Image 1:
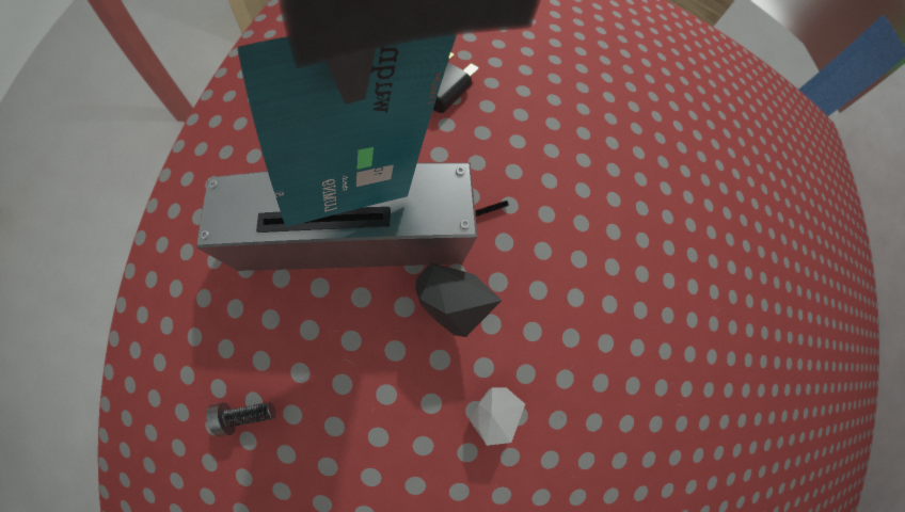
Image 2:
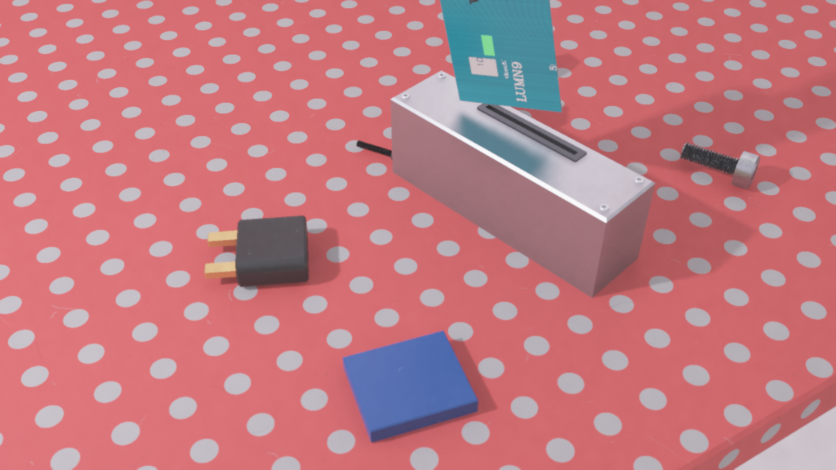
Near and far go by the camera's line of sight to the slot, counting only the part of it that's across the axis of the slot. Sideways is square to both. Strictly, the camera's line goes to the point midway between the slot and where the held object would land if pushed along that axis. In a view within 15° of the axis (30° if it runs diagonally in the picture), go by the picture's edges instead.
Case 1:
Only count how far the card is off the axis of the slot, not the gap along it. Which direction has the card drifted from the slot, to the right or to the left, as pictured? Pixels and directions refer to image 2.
It has drifted to the left.

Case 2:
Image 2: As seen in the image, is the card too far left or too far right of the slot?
Too far left

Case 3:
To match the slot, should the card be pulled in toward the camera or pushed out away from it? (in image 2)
Pulled in

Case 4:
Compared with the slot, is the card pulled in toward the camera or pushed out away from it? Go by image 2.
Pushed out

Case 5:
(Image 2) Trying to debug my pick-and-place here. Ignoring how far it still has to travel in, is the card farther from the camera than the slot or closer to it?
Farther

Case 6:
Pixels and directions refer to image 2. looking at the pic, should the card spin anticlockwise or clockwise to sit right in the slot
clockwise

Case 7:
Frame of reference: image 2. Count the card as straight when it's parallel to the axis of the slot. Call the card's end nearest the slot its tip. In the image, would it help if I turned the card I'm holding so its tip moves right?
No

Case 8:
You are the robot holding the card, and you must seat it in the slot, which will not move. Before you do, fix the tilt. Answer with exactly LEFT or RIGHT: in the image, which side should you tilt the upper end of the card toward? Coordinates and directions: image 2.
RIGHT

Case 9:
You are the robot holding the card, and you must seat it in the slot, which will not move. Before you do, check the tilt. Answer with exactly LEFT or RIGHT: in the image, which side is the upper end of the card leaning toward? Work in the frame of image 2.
LEFT
